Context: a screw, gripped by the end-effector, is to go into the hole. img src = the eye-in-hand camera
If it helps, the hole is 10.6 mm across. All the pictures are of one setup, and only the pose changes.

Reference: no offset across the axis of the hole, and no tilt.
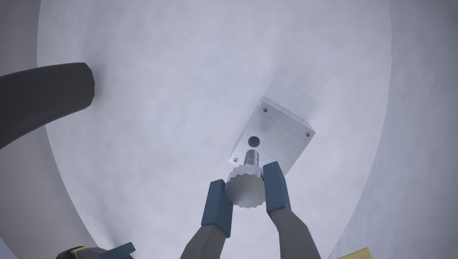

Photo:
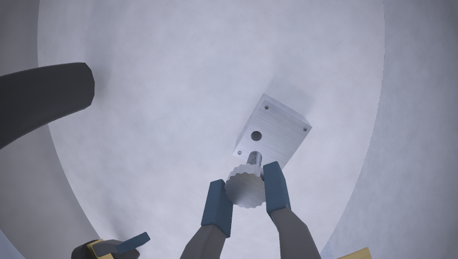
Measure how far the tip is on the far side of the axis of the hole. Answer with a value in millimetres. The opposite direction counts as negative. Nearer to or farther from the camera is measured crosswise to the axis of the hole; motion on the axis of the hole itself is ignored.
-1.7
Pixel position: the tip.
(255, 156)
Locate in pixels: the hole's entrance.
(256, 136)
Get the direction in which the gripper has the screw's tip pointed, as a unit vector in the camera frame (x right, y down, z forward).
[0.24, -0.28, 0.93]
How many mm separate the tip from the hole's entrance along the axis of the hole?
42.9 mm

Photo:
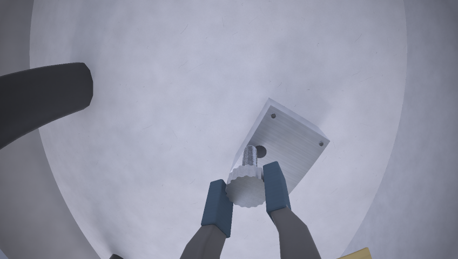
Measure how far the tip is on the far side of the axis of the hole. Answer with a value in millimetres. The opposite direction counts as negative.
-1.5
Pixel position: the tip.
(250, 150)
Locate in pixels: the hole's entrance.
(259, 151)
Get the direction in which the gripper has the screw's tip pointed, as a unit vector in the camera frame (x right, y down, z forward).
[0.13, -0.40, 0.91]
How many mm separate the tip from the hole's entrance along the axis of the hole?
2.9 mm

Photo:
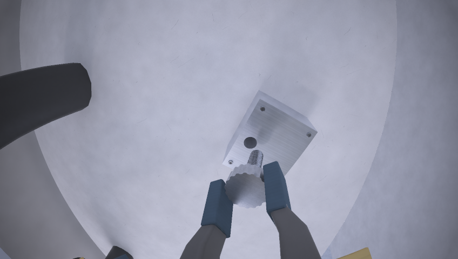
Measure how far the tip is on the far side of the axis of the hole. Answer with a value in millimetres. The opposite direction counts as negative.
+3.7
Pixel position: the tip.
(256, 155)
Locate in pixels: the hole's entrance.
(250, 142)
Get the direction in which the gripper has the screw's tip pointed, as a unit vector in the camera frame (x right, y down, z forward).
[0.26, -0.31, 0.92]
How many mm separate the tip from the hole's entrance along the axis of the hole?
12.8 mm

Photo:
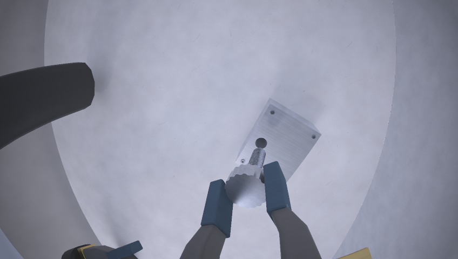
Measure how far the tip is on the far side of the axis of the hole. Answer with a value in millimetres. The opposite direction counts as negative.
-3.7
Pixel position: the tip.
(259, 153)
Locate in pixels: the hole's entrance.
(261, 143)
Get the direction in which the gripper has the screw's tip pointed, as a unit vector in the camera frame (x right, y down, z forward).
[0.30, -0.35, 0.89]
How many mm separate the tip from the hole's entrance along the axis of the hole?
29.1 mm

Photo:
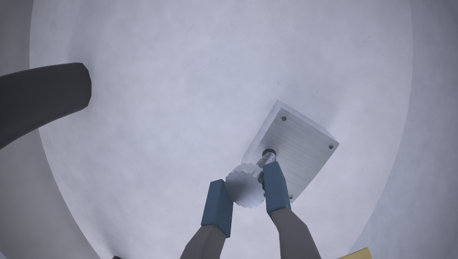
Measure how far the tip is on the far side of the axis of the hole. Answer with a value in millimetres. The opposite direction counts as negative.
+1.5
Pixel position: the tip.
(270, 158)
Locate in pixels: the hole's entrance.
(269, 155)
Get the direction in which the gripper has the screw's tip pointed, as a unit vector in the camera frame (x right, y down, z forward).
[0.50, -0.25, 0.83]
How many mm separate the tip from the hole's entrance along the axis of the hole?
2.2 mm

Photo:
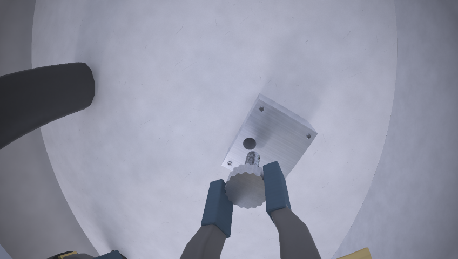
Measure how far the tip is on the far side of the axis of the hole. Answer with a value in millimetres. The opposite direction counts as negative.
+5.0
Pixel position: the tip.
(253, 156)
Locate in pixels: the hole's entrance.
(249, 143)
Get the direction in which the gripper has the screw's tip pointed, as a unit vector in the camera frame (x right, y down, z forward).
[0.19, -0.28, 0.94]
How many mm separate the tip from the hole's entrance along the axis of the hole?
11.4 mm

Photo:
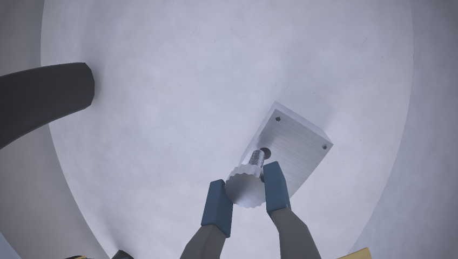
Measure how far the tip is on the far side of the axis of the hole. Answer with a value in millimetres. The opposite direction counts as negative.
-1.4
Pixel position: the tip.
(258, 155)
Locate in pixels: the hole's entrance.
(264, 153)
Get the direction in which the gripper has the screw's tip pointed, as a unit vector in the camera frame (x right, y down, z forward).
[0.29, -0.31, 0.91]
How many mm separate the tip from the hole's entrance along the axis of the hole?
6.9 mm
